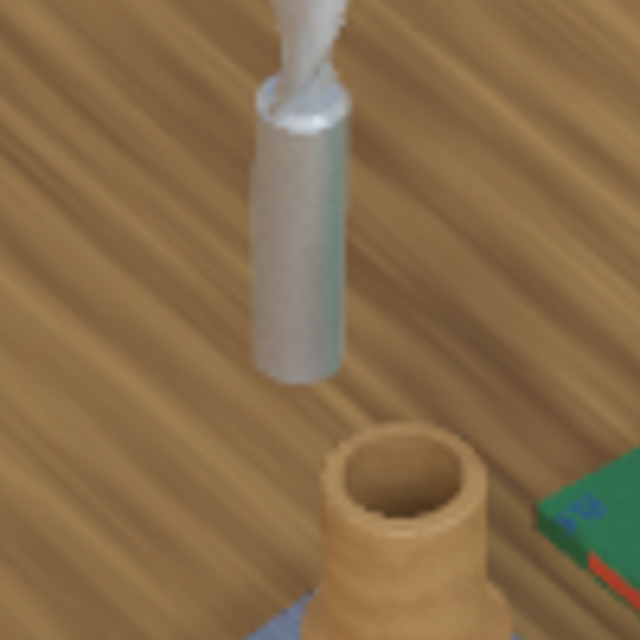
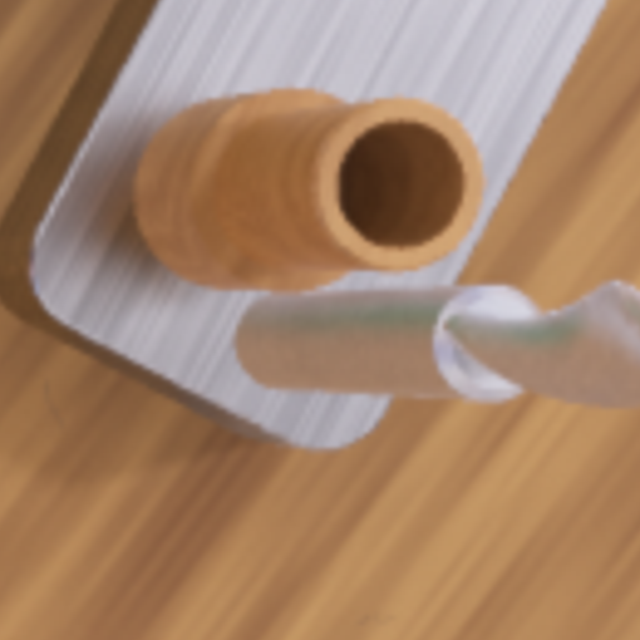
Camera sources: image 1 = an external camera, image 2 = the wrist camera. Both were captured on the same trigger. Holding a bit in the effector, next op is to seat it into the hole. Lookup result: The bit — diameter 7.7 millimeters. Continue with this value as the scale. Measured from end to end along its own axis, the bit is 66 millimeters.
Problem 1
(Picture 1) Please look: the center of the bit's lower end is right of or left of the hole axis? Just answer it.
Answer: left

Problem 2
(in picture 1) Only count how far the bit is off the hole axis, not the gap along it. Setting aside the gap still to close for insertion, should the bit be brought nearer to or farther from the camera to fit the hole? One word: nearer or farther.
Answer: nearer

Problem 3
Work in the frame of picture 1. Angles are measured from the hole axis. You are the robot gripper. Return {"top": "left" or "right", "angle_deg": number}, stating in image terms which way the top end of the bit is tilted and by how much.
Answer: {"top": "right", "angle_deg": 2}

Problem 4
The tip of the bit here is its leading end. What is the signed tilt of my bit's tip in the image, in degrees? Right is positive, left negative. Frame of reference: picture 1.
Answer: -2°
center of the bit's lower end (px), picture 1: (298, 360)
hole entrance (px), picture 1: (403, 475)
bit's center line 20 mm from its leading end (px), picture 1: (301, 183)
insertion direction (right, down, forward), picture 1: [-0.05, 0.72, 0.70]
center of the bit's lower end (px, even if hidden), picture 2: (278, 341)
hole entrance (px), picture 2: (400, 184)
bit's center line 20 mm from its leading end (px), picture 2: (416, 342)
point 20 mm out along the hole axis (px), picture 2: (554, 176)
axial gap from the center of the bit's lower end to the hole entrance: 1.1 mm
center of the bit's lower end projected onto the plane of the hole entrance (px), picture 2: (271, 340)
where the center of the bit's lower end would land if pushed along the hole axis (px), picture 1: (298, 369)
